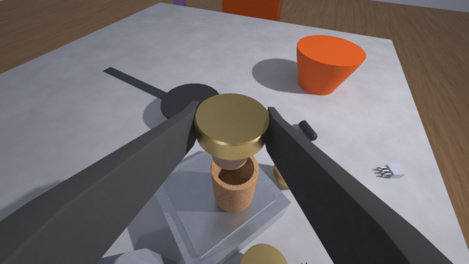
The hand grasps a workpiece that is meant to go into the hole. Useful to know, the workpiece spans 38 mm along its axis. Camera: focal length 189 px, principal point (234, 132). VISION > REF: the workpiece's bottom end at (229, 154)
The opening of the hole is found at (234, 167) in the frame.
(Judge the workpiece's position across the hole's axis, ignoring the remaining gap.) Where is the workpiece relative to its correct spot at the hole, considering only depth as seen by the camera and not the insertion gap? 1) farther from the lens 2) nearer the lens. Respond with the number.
2

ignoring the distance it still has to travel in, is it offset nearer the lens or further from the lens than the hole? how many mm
nearer the lens, 3.2 mm

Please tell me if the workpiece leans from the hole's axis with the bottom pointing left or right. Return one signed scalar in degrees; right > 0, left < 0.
-2.2
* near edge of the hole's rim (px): (234, 185)
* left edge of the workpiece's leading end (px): (212, 153)
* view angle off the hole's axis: 30.5°
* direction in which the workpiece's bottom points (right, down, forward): [-0.06, 0.68, 0.73]
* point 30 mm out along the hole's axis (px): (235, 144)
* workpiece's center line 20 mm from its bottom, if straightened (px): (229, 136)
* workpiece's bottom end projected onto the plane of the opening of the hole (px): (229, 170)
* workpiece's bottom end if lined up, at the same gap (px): (235, 151)
